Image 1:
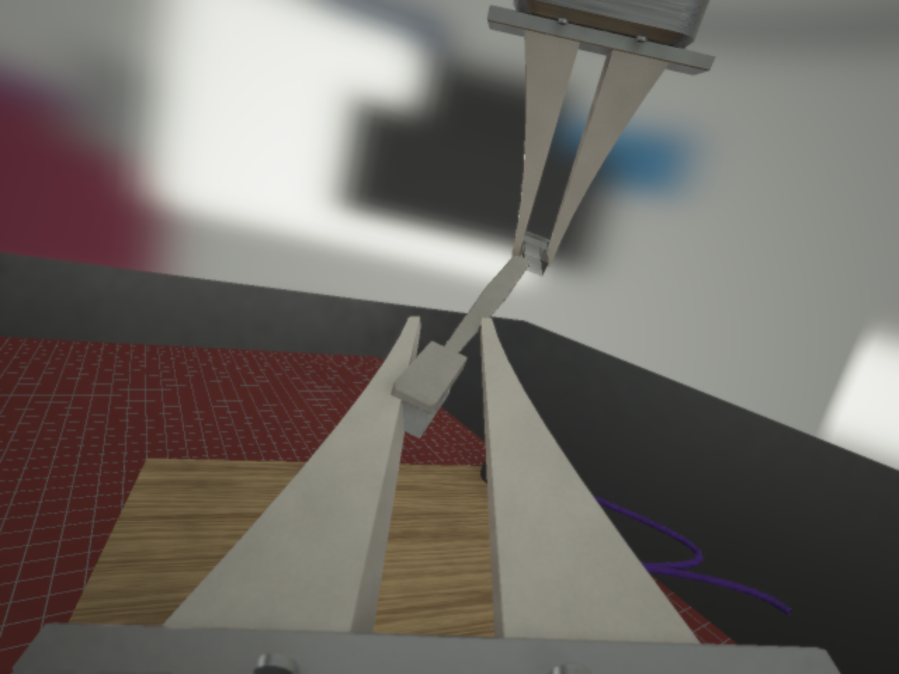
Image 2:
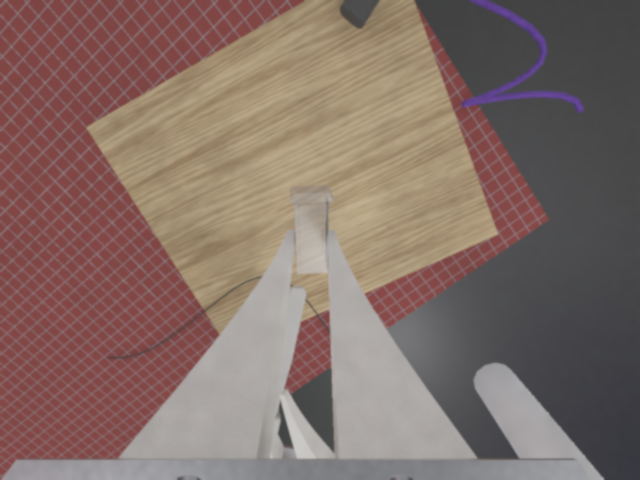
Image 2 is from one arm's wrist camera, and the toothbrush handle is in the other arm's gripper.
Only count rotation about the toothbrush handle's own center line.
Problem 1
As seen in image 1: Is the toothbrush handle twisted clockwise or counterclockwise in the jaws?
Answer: Clockwise
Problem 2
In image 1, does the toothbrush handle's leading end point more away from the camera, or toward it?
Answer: Away
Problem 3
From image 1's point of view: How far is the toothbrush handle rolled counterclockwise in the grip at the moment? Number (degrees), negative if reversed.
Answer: -18
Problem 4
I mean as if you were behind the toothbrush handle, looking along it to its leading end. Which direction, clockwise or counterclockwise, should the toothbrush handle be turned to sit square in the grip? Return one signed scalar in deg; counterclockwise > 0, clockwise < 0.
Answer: +18
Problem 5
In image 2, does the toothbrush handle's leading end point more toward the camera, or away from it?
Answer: Toward
